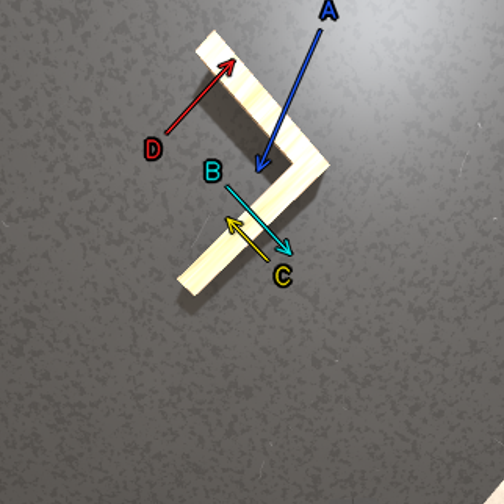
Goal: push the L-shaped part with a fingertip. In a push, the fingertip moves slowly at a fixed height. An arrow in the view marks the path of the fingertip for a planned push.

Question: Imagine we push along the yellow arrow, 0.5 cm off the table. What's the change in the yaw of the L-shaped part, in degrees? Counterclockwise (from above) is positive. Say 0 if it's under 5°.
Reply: -21
